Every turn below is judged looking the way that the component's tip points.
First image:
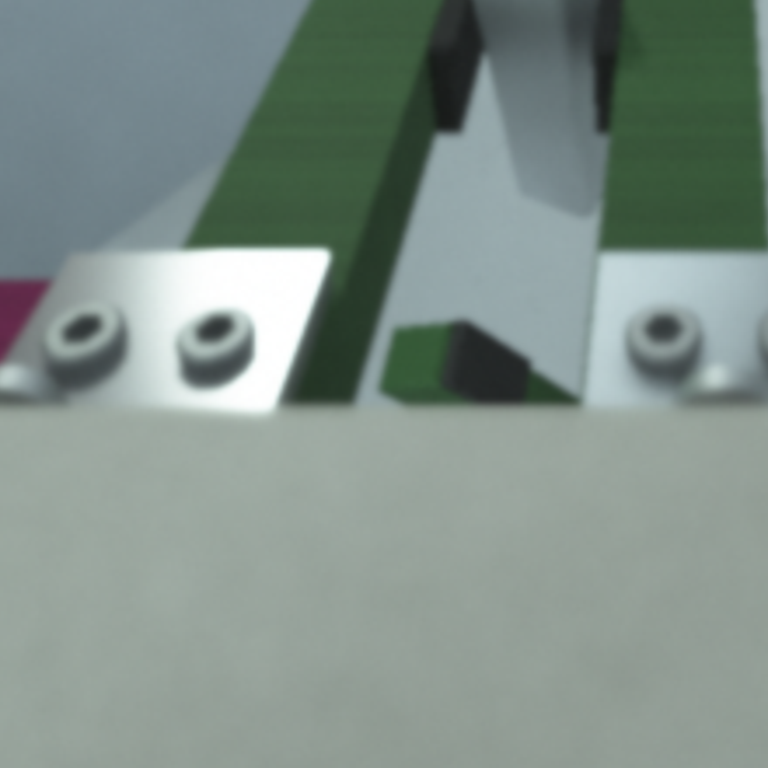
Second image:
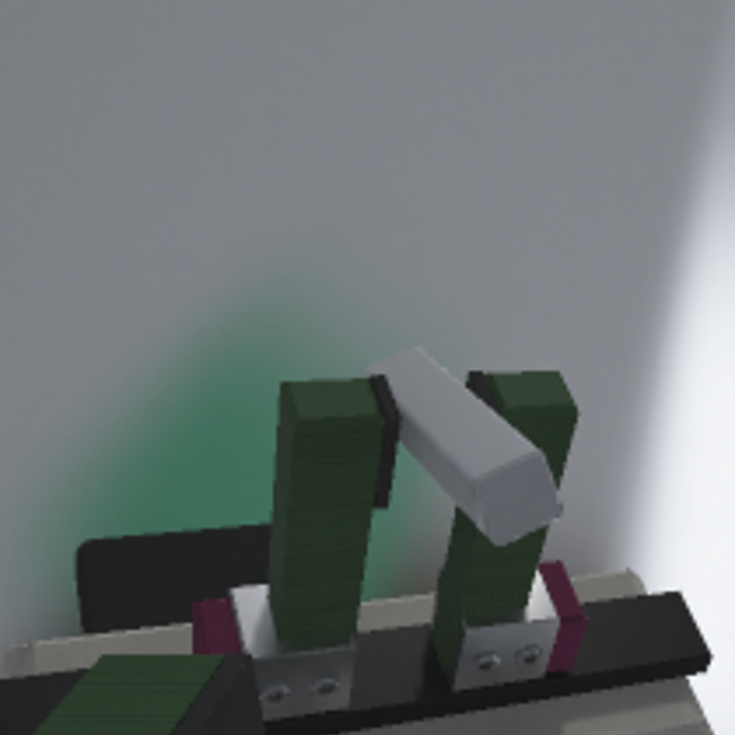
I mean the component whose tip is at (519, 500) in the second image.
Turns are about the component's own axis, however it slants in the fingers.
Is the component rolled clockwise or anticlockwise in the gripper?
clockwise
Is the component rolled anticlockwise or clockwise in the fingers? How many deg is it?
clockwise, 21°
